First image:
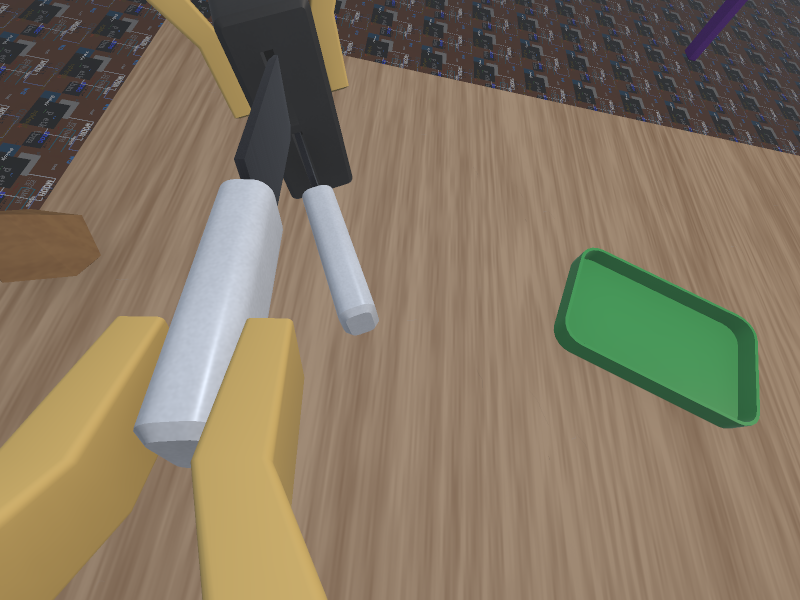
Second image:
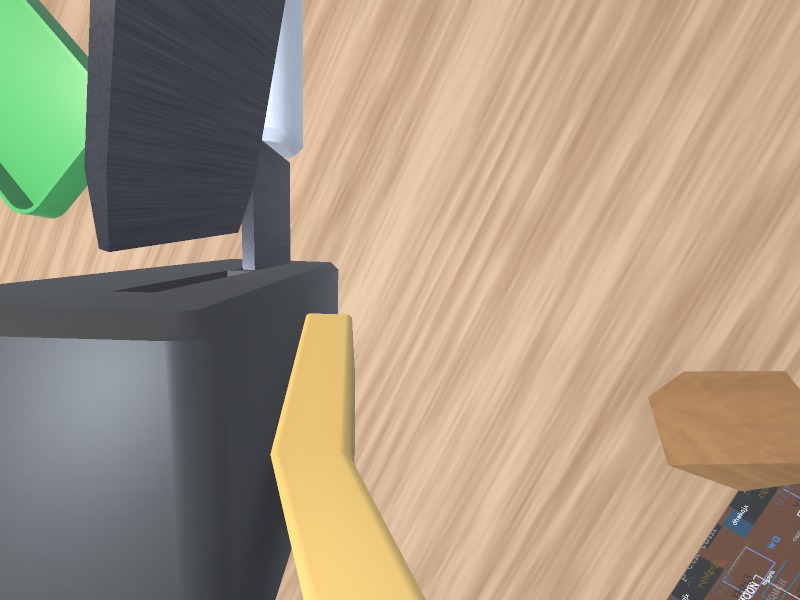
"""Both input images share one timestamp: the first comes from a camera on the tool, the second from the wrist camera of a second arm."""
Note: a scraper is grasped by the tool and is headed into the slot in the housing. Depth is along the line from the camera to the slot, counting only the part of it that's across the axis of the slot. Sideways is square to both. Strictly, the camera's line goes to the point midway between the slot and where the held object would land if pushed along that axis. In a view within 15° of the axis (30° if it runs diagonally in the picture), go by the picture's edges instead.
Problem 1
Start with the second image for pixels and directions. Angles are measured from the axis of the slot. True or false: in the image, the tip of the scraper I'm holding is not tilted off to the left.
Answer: False
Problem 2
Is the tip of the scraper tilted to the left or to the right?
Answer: The tip is tilted to the left.
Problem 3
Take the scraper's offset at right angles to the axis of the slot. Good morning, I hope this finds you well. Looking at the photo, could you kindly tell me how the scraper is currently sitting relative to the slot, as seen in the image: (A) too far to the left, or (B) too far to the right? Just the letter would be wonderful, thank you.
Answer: A
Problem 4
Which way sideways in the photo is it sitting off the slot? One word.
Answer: left
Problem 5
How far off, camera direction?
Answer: 2 mm too close to the camera.
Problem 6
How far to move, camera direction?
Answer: 2 mm away from the camera.
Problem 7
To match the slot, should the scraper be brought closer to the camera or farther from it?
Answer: Farther
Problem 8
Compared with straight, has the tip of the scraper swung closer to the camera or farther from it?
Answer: farther
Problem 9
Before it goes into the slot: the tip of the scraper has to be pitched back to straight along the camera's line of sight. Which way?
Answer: Toward the lens
